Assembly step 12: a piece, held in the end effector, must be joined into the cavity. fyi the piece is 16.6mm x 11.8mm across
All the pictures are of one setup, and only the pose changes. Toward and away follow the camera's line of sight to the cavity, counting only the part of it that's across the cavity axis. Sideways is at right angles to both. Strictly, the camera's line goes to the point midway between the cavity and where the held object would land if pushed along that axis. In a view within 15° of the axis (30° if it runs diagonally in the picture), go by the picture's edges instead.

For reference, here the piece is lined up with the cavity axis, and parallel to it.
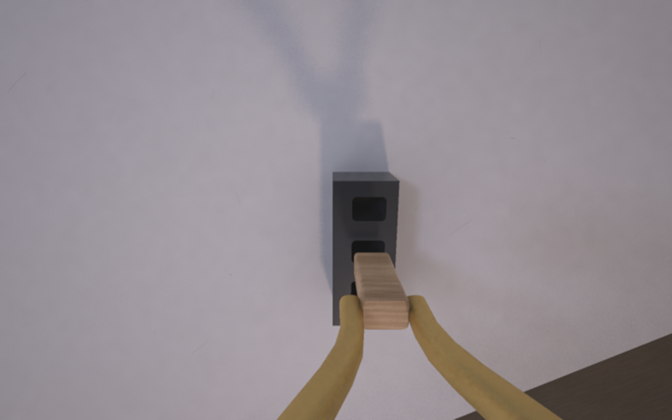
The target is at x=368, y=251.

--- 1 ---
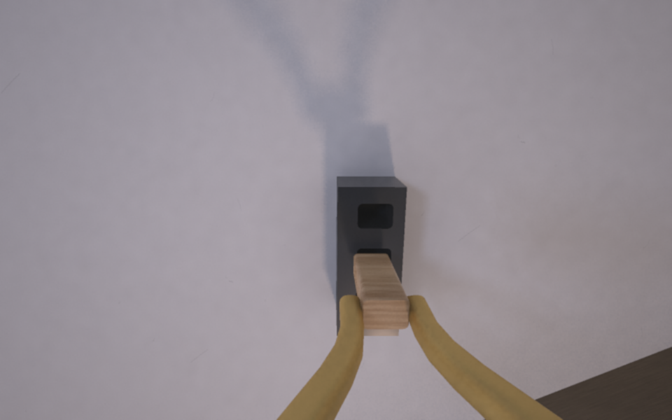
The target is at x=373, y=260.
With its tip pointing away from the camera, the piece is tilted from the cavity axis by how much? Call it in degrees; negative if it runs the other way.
1

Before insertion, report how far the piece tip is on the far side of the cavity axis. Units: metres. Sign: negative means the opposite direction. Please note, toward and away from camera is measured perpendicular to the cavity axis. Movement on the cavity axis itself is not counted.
-0.0020

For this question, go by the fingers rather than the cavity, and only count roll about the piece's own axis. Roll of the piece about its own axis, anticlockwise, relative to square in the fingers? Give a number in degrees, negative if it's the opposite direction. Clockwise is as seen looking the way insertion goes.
0

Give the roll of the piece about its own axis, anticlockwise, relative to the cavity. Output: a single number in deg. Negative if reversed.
0
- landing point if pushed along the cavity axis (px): x=368, y=257
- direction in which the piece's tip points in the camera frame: [-0.01, -0.23, 0.97]

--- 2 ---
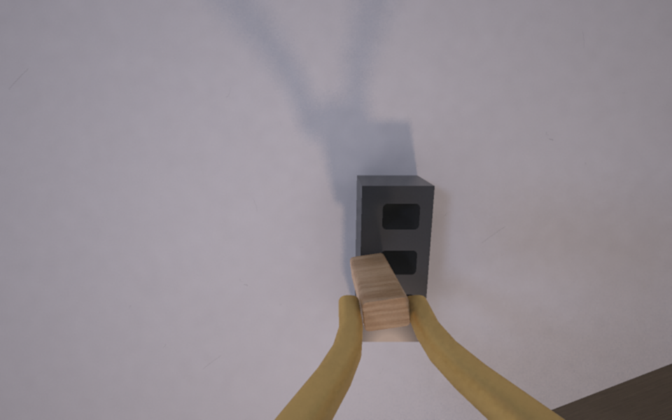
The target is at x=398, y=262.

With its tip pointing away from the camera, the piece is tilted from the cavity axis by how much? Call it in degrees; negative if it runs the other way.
1

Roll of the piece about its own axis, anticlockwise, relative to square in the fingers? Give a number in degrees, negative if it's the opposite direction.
8

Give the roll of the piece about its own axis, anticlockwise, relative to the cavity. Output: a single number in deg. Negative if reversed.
8
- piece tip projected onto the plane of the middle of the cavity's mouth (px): x=367, y=265
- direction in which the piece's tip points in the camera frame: [-0.04, -0.21, 0.98]

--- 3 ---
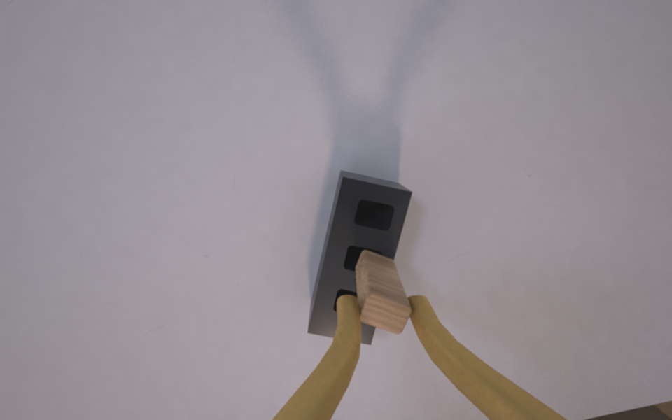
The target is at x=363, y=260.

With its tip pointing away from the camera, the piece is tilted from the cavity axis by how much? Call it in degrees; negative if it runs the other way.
0

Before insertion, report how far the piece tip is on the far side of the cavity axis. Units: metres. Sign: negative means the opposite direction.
0.0033

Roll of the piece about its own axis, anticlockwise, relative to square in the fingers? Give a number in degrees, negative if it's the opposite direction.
-20

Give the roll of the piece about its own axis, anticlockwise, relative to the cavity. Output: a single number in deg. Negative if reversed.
-8
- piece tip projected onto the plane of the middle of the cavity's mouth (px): x=374, y=263
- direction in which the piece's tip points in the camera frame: [0.04, -0.23, 0.97]

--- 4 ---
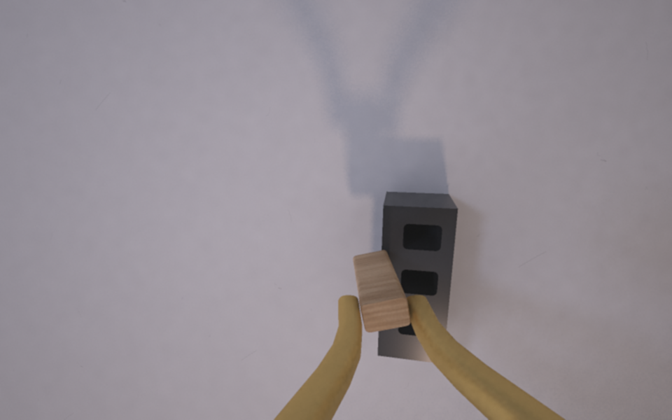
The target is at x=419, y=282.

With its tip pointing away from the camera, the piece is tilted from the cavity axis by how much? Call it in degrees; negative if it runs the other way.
0

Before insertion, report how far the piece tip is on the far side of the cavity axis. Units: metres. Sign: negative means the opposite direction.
-0.0093

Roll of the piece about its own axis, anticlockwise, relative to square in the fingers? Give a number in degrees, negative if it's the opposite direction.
12

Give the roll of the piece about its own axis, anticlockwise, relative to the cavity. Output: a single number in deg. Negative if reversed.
12
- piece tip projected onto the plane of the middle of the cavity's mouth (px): x=372, y=260
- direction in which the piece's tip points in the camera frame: [0.00, -0.25, 0.97]

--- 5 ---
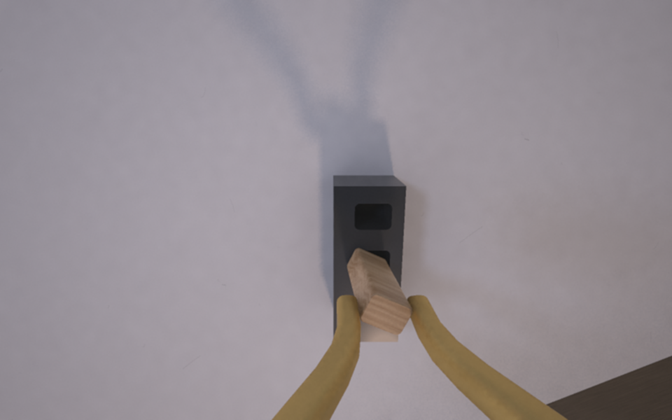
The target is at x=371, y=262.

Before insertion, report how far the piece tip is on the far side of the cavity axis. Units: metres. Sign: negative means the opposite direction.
-0.0008

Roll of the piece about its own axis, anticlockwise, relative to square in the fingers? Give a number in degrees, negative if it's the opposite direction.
-26

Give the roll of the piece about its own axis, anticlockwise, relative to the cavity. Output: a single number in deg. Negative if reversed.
-26
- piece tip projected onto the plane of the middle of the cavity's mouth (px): x=366, y=262
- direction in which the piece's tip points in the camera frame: [-0.06, -0.25, 0.97]

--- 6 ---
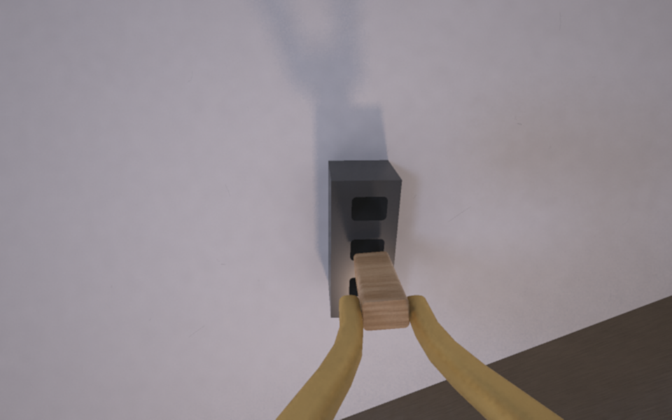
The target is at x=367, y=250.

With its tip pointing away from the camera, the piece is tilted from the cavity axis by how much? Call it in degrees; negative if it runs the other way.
11

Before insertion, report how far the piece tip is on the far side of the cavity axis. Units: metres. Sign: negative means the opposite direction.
0.0003

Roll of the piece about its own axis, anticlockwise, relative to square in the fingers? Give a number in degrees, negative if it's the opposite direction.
5

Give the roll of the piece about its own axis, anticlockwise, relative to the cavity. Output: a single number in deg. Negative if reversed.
5
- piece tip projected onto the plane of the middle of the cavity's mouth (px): x=367, y=250
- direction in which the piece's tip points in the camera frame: [0.00, -0.25, 0.97]

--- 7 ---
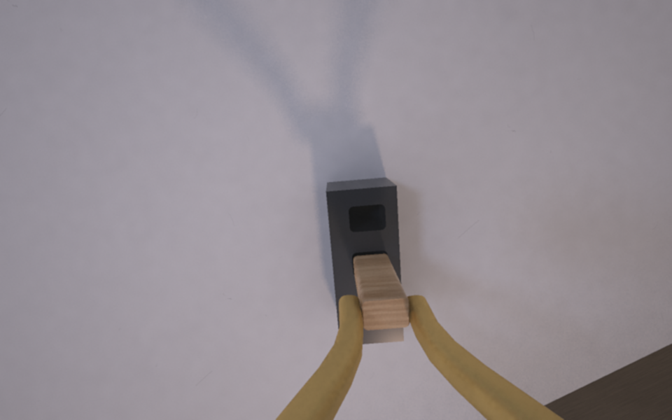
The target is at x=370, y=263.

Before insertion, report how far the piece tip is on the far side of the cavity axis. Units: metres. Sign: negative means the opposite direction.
-0.0002

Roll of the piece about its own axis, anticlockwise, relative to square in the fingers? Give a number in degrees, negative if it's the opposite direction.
5

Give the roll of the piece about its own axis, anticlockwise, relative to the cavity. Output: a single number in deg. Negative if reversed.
0
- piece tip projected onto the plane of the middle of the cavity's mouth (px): x=370, y=263
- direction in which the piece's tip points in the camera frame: [0.00, -0.21, 0.98]
